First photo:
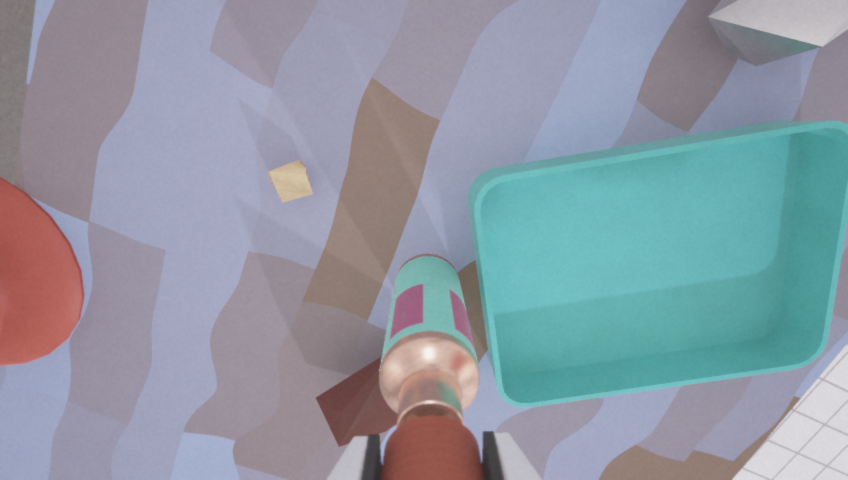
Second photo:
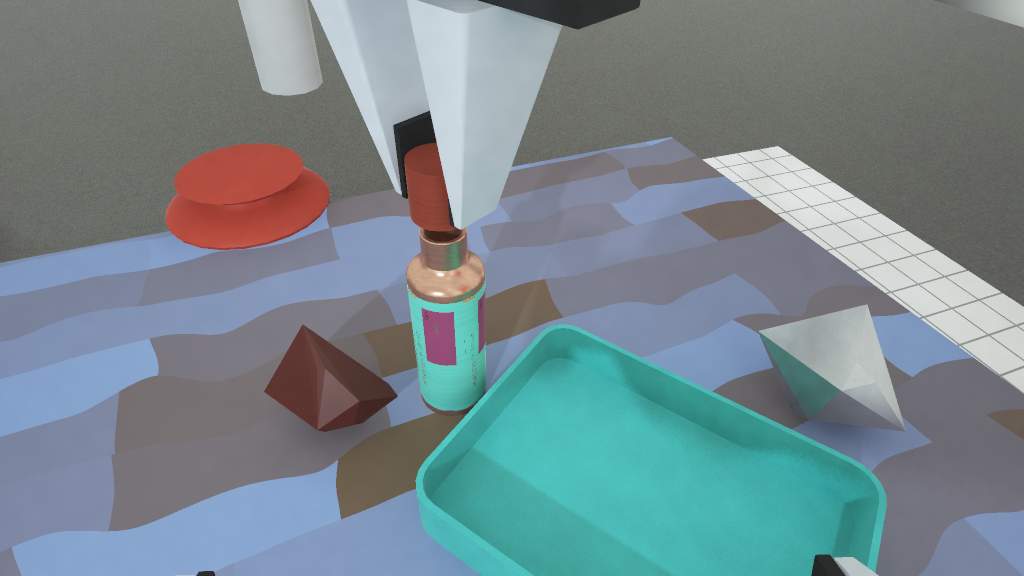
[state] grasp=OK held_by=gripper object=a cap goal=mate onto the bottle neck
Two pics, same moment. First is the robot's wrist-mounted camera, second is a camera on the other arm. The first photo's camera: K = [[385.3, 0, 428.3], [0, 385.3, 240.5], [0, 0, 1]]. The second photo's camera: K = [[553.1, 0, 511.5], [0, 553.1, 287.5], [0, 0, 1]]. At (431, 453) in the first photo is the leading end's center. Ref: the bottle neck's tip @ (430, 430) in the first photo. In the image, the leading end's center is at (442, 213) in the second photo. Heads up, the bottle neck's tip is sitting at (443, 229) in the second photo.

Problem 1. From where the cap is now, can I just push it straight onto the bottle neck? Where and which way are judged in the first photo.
Yes. It's lined up and straight, so guide it straight on.
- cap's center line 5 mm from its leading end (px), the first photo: (432, 472)
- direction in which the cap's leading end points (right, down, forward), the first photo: [-0.01, -0.30, 0.95]
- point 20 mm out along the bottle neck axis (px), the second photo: (439, 182)
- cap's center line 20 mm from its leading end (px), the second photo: (438, 163)
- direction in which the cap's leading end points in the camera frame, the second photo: [-0.03, 0.75, 0.66]
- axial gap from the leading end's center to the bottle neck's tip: 7 mm
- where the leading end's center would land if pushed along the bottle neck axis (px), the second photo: (443, 230)
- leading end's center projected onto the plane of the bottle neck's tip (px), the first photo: (431, 430)
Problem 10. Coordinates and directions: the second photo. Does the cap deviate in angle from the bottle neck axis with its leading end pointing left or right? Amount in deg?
0°
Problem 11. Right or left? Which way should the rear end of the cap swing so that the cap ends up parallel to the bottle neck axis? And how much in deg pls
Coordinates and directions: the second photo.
0°
